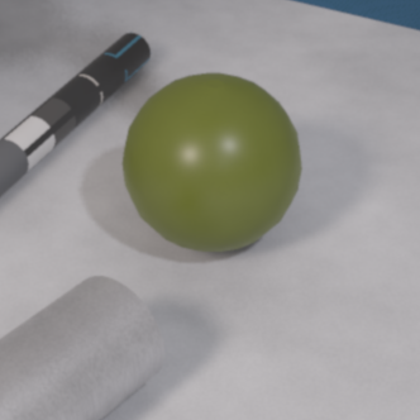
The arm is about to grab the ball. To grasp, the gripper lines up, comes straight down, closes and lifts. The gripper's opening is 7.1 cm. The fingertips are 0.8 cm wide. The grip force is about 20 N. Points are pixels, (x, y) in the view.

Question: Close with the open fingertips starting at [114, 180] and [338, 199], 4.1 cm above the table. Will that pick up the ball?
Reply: No
